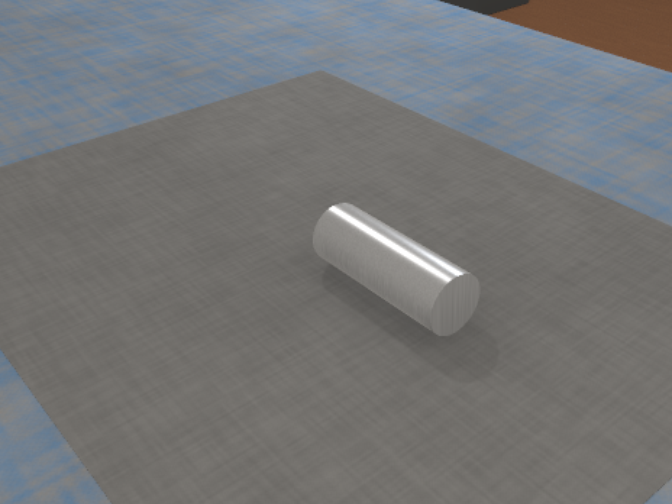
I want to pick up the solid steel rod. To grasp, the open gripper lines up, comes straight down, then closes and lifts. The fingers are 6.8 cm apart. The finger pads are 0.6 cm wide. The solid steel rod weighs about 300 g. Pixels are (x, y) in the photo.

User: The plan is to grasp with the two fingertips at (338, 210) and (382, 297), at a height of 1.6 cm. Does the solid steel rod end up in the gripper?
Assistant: No
